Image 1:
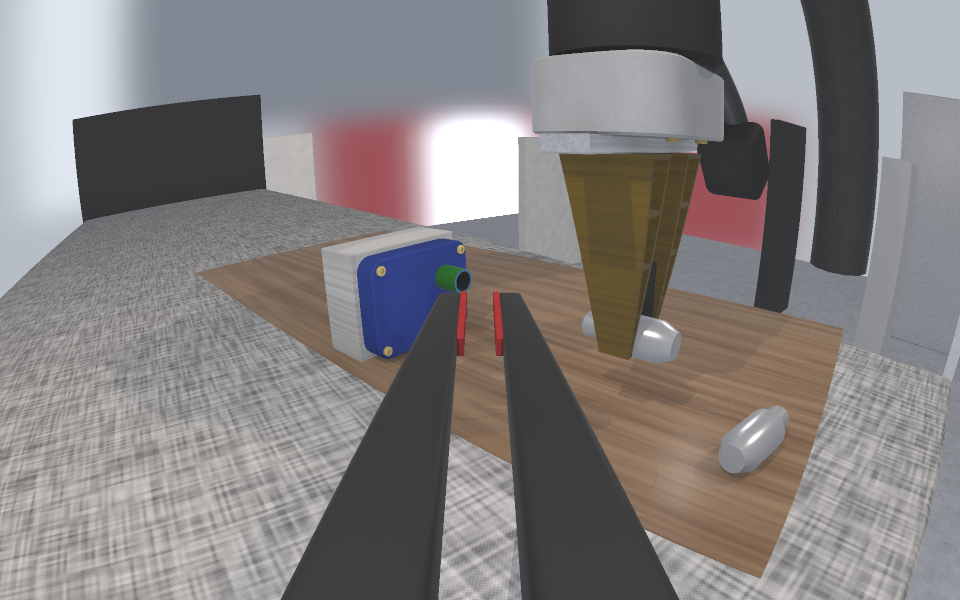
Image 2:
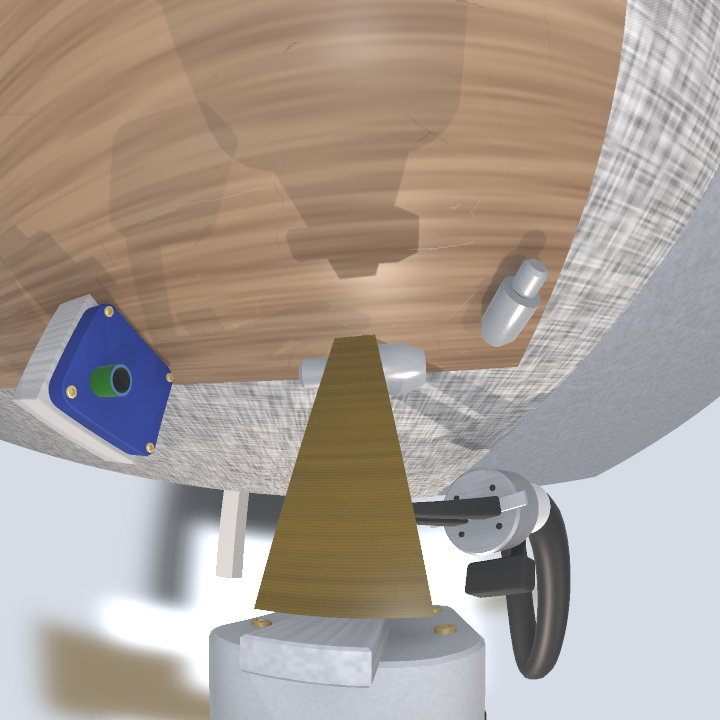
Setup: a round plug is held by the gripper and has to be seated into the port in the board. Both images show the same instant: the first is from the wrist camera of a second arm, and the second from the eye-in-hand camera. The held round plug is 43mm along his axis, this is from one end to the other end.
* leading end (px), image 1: (585, 322)
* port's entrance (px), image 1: (463, 281)
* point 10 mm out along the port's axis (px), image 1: (477, 284)
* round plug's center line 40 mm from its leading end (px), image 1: (668, 344)
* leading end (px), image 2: (301, 374)
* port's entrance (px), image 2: (121, 380)
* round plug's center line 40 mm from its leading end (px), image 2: (415, 367)
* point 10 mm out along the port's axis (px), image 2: (136, 378)
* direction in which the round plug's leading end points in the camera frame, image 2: [-0.99, 0.06, 0.09]
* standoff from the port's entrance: 81.2 mm
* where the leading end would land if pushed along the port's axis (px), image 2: (134, 386)
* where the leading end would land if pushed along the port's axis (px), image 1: (452, 288)
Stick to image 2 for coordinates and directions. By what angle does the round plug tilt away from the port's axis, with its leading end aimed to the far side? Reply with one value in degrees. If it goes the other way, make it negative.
-1
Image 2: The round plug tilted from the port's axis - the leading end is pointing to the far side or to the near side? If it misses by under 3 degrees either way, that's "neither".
neither
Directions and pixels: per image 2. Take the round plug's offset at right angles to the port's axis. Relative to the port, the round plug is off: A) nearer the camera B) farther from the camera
B
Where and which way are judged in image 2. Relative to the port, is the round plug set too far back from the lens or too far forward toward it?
Too far back from the lens, 8.0 mm.
